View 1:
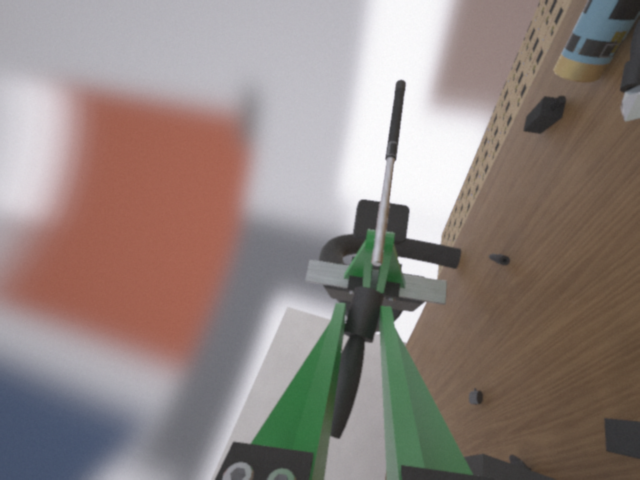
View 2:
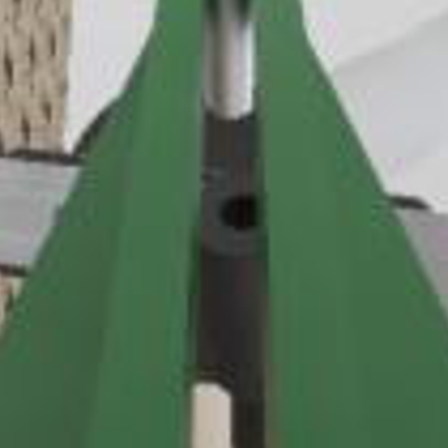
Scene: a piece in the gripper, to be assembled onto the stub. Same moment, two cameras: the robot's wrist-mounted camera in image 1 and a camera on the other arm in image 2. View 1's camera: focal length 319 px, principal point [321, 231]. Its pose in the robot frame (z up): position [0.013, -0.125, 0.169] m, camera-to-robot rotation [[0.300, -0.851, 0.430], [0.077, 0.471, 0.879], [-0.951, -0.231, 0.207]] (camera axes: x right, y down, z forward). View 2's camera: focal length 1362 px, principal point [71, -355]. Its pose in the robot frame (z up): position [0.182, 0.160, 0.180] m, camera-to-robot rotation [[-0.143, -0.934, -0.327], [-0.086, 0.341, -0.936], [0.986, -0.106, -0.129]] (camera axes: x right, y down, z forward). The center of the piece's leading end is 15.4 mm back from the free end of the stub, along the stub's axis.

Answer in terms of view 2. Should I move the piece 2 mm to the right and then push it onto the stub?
No. That move goes the wrong way. Swing the piece's back end 6° to the left, pivoting on its leading end. Shift the piece 2 mm to the left. Then slide it straight on.
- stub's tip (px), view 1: [376, 264]
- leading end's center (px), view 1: [369, 292]
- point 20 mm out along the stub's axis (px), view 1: [371, 302]
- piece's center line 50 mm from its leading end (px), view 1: [340, 402]
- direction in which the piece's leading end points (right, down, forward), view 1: [0.31, -0.85, 0.42]
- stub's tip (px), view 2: [228, 105]
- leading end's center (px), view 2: [242, 211]
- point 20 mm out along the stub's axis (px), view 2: [229, 241]
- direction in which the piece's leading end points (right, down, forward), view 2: [-0.15, -0.93, -0.32]
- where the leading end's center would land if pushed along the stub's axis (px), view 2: [243, 105]
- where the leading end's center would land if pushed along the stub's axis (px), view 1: [373, 263]
